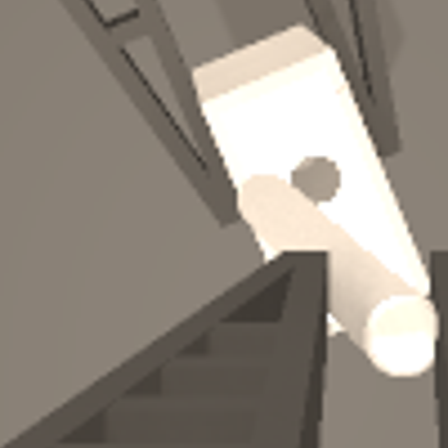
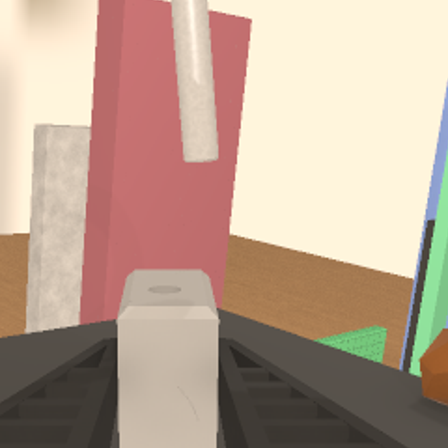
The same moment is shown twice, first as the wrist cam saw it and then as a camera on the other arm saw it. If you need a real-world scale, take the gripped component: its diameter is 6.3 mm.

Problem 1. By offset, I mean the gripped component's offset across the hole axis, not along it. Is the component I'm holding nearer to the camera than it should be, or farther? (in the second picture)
It's nearer than it should be.
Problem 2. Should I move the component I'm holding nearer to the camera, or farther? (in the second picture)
I should move it farther.
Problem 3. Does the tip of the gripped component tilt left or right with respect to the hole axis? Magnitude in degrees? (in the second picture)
5.0° right
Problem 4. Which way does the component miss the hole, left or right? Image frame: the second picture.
right
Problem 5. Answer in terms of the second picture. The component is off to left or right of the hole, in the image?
Right
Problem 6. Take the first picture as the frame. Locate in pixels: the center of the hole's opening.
(316, 179)
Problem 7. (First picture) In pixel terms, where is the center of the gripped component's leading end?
(264, 198)
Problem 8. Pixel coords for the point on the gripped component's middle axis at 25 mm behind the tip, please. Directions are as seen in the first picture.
(303, 236)
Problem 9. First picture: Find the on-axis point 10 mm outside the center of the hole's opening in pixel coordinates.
(323, 191)
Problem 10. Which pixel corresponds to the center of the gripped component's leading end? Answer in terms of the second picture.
(201, 161)
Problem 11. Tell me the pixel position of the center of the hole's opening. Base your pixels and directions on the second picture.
(164, 289)
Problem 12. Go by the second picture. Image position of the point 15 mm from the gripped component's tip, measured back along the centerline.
(195, 75)
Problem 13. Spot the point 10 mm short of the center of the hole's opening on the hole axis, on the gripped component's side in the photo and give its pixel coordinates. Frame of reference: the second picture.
(164, 238)
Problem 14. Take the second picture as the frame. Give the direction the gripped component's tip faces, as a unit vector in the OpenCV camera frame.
[0.09, 0.97, 0.22]
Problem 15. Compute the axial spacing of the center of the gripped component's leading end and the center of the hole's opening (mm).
25.0
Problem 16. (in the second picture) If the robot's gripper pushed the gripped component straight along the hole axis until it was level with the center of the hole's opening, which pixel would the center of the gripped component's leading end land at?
(200, 295)
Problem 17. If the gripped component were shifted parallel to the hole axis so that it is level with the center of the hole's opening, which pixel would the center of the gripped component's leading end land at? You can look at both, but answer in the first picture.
(252, 168)
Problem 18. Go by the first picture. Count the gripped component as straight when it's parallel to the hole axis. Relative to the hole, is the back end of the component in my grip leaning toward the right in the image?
Yes
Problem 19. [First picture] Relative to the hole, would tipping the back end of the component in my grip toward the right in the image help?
No
